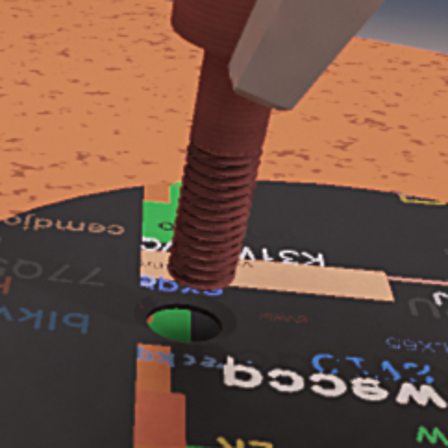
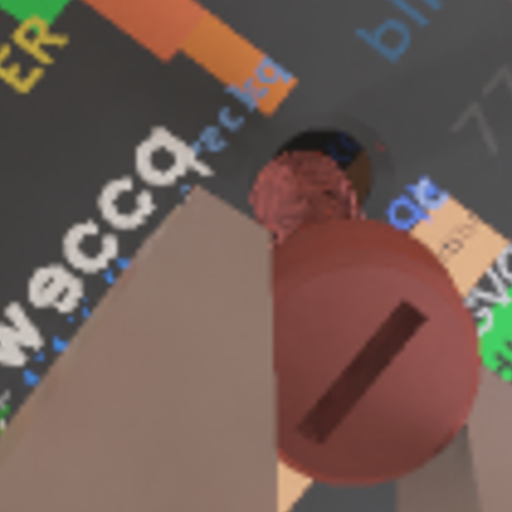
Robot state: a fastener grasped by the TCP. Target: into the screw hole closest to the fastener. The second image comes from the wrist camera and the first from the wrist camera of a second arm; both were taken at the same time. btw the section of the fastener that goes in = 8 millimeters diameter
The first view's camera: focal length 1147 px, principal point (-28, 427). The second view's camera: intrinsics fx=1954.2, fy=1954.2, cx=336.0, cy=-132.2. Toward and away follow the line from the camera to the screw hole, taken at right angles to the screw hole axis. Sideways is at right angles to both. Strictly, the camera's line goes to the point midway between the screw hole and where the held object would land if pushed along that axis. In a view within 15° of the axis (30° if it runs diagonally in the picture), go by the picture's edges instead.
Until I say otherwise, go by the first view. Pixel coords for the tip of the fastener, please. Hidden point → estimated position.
(200, 272)
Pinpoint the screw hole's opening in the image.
(185, 316)
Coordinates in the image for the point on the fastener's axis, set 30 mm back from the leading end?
(250, 15)
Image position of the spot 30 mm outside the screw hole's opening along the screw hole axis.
(226, 72)
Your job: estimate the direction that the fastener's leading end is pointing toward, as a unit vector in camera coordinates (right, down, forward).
[-0.03, 0.74, 0.67]
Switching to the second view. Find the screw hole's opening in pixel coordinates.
(321, 183)
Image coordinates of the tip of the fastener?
(301, 197)
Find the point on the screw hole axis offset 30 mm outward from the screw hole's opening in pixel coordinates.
(407, 335)
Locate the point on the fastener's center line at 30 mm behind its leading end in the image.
(349, 339)
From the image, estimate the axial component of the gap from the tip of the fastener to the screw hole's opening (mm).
8.1 mm
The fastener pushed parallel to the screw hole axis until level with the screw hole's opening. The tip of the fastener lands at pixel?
(283, 162)
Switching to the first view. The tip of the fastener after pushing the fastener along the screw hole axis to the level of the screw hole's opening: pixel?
(190, 333)
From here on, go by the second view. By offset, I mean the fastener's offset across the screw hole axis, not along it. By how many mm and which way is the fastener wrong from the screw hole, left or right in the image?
2.0 mm left
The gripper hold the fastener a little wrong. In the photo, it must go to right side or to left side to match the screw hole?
Right side
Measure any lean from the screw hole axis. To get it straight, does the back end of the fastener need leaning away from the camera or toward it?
Away from the camera
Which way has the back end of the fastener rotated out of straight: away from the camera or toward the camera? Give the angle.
Toward the camera, 5°
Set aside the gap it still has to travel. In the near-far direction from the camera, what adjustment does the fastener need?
Move it farther from the camera.
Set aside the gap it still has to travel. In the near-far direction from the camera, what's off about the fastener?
It's too near the camera.
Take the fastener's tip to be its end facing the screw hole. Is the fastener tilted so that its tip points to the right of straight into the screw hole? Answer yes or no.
yes
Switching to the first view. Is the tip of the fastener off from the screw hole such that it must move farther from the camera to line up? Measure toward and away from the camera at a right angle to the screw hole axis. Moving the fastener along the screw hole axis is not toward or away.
yes
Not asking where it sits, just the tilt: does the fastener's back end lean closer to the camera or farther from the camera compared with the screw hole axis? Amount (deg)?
closer, 6°
